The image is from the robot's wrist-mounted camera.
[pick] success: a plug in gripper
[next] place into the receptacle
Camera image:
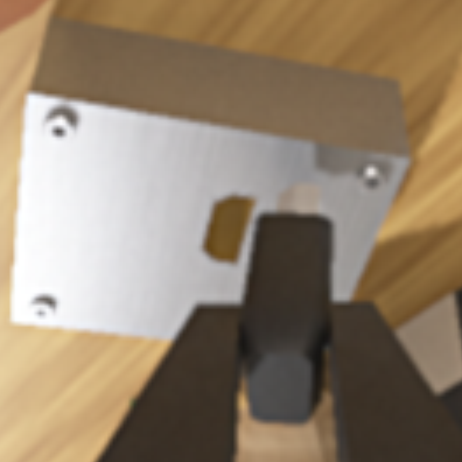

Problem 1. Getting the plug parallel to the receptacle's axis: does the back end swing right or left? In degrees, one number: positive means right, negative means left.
6
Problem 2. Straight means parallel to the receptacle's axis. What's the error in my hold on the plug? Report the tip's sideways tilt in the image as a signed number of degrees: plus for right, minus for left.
6°
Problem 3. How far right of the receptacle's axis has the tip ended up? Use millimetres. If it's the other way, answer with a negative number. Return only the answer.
12.9
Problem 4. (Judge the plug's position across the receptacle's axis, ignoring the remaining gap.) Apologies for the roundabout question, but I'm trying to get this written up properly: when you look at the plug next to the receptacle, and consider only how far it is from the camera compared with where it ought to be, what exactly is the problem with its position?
It's too close to the camera
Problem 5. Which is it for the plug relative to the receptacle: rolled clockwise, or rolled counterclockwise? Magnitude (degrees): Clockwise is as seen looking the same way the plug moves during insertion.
Counterclockwise, 14°
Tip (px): x=299, y=221
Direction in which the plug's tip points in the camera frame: [0.08, -0.69, 0.72]
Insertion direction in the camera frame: [-0.02, -0.71, 0.70]
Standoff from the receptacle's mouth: 8.3 mm
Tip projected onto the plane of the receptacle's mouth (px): x=298, y=187
